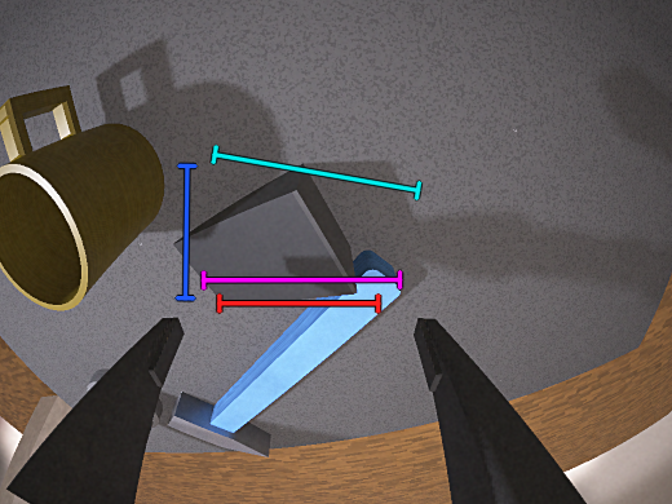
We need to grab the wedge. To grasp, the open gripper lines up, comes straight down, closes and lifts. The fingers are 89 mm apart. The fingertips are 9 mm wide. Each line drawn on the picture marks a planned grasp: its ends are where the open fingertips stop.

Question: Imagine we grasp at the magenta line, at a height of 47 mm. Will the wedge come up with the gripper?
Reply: No.
